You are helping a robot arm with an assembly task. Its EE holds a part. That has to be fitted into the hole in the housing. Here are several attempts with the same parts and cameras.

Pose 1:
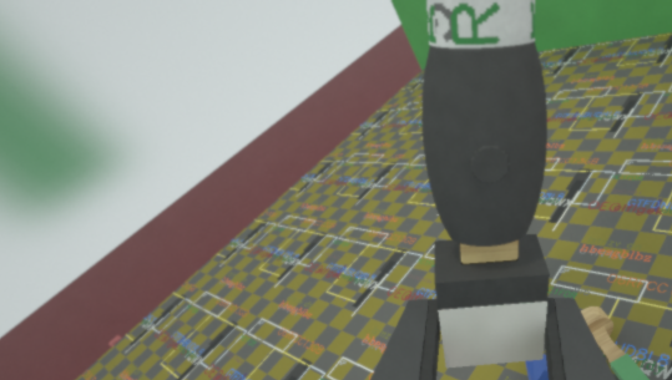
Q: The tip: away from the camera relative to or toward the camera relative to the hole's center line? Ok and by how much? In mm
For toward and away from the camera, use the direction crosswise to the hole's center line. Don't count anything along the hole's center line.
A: 0.0 mm
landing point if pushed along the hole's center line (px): [489, 256]

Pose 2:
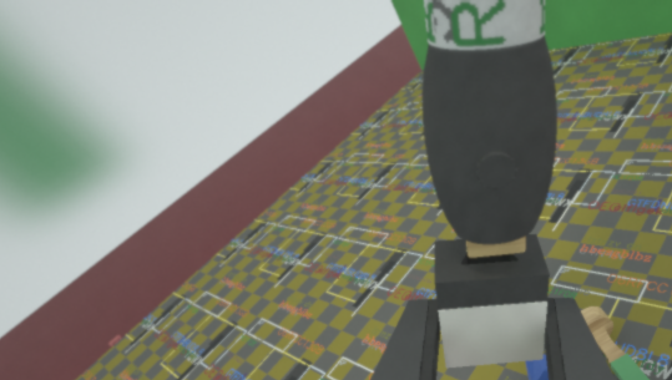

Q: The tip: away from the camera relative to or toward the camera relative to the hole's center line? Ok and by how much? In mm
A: toward, 0.4 mm
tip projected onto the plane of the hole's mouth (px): [495, 257]

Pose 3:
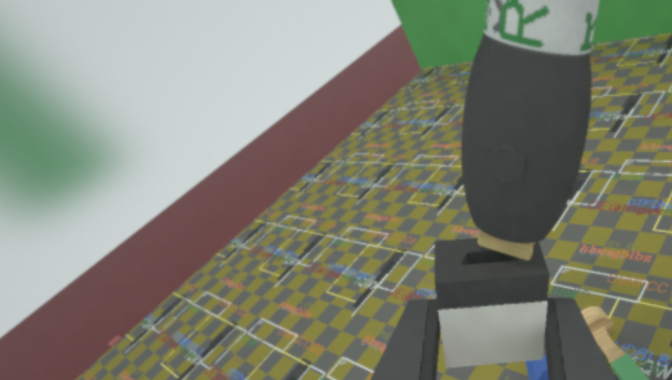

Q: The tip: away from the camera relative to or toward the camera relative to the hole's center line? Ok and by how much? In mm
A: away, 1.8 mm
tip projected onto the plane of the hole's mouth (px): [506, 251]

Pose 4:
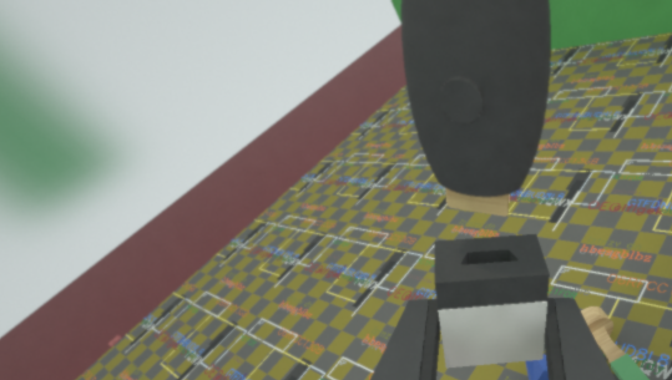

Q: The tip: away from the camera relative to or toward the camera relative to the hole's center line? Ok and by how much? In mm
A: toward, 1.4 mm
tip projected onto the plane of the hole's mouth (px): [482, 260]

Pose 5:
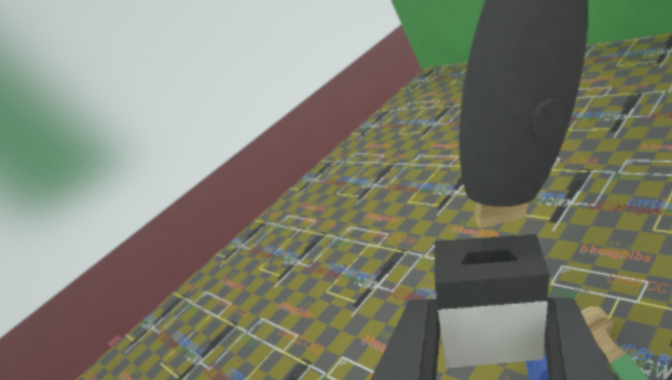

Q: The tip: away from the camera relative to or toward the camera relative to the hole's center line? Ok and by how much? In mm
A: away, 3.5 mm
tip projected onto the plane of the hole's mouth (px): [497, 246]

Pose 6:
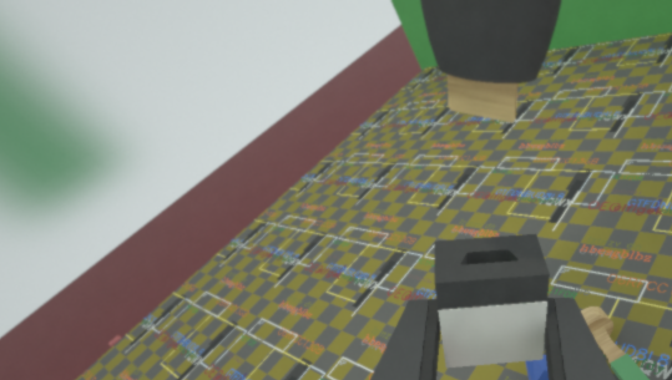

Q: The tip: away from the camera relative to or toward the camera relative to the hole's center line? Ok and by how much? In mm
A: toward, 2.1 mm
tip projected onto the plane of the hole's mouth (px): [490, 262]
